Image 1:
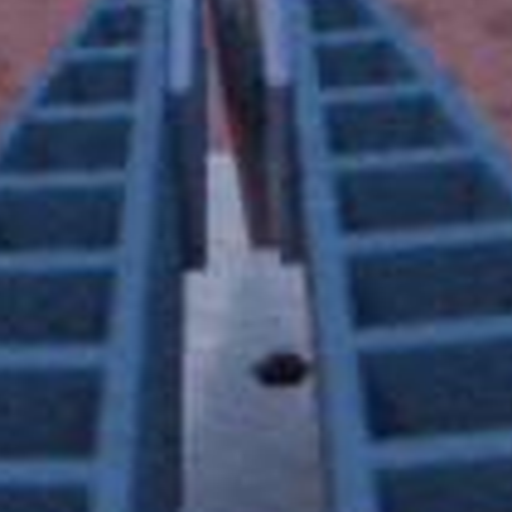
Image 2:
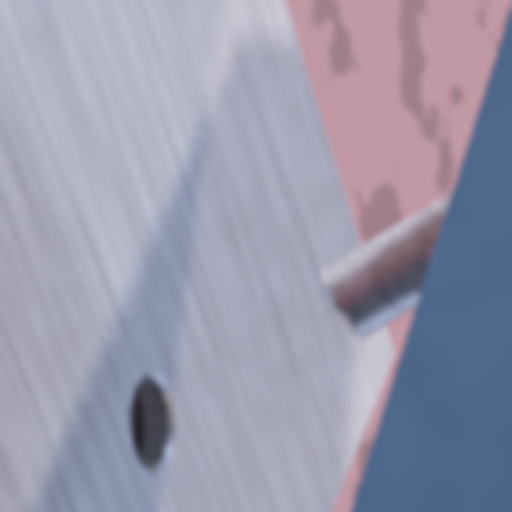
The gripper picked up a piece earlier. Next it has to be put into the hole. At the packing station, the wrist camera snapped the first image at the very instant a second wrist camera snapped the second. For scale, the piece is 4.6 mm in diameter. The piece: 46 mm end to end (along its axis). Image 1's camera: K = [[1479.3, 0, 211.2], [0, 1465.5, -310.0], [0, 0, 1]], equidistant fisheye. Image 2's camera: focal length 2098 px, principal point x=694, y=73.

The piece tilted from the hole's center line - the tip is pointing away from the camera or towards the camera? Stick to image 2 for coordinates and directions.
Towards
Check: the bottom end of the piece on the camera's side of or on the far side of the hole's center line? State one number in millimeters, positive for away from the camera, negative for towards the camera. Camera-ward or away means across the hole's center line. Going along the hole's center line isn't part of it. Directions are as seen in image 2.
3.6
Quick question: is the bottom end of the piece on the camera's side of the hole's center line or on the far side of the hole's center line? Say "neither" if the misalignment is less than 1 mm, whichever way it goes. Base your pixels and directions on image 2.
Far side
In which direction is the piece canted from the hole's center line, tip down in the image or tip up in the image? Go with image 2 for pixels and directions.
Down
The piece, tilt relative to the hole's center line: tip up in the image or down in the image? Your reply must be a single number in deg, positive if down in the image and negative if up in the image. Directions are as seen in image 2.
27.7
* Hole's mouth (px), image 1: x=282, y=368
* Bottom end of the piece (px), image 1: x=271, y=246
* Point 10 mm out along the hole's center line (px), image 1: x=276, y=290
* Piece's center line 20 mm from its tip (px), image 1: x=237, y=44
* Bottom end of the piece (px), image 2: x=339, y=307
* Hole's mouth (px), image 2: x=153, y=422
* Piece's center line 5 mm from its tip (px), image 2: x=414, y=260
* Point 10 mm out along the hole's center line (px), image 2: x=320, y=409
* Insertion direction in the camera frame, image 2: [-0.98, 0.10, 0.19]
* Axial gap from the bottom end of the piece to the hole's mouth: 10.1 mm
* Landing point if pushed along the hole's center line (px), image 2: x=176, y=320
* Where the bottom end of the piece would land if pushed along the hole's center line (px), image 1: x=277, y=325
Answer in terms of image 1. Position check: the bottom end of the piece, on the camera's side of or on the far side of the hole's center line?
Far side
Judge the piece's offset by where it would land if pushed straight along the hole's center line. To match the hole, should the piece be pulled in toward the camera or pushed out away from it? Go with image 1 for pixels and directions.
Pulled in
